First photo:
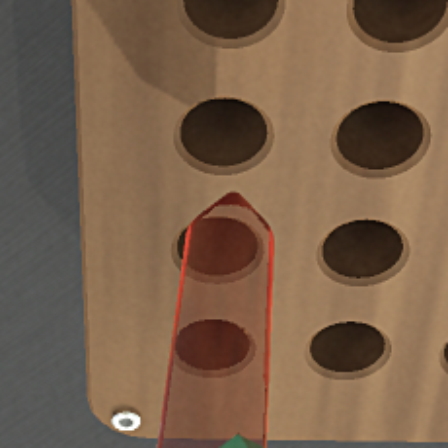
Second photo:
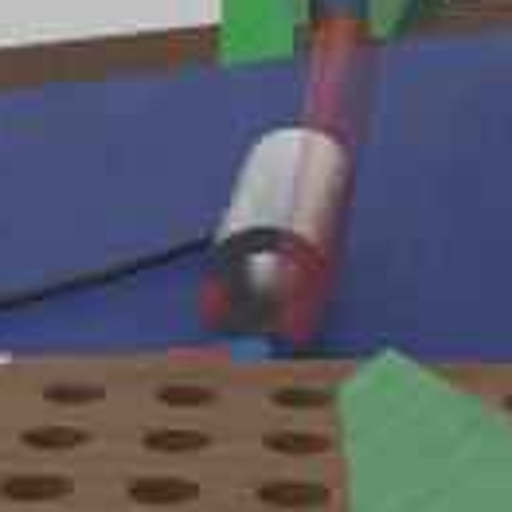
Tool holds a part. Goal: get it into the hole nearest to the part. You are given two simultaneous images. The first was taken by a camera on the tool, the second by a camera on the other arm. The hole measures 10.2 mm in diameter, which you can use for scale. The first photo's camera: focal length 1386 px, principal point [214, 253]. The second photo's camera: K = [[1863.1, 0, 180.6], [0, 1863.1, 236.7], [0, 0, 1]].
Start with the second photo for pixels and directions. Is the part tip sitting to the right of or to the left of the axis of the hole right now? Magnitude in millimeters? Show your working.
Tip at [296, 338], hole at [303, 395]
Gap along the axis ≈ 9.9 mm
Pushed straight in, it lands at [296, 397]
Its miss has a component of 7.5 px to the left
Scale that way ≈ 6.32 px/mm
Offset = 7.5 / 6.32 = 1.2 mm
Final answer: 1.2 mm left

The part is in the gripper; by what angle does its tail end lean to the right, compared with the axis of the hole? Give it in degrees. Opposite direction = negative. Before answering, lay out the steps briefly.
Tip at [296, 338]
50 mm back along its center line: [353, 24]
If it were straight, that would be at [295, 22]
The difference has a component of 58.1 px to the right
At about 6.68 px/mm, that's 58.1 / 6.68 = 8.7 mm
Its tail end leans asin(8.7 / 50) = 10° that way, so its tip points to the left
Final answer: 10

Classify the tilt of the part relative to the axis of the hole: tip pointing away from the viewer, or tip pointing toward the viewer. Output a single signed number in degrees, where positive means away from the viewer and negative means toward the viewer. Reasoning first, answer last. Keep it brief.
If it were straight, the part would be seen about 70° from end-on
It's seen about 75° from end-on
Its tail end leans 75 - 70 = 5° away from the viewer, so its tip points toward the viewer
Final answer: -5

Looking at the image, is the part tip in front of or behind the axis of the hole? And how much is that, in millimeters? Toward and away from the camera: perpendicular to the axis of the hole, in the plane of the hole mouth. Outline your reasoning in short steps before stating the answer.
The second photo: tip at [296, 338], hole at [303, 395]
The first photo: tip at [233, 200], hole at [223, 137]
Let g be the gap along the axis, d the offset away from the second photo's camera, and s the offset to the right in the second photo
s ≈ -1.2 mm
In the second photo it looks 8.8 mm out along the axis: 0.93 g + 0.36 d = 8.8
In the first photo it looks 0.9 mm across the axis (right is positive): -1.0 d + 0.03 s = 0.9
Solving: g = 9.8 mm, d = -0.9 mm
Final answer: 0.9 mm in front
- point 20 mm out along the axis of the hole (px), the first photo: [227, 256]
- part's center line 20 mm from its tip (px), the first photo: [224, 305]
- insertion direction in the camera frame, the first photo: [-0.01, -0.69, 0.72]
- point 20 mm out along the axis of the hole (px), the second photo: [303, 275]
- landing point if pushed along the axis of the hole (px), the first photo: [231, 144]
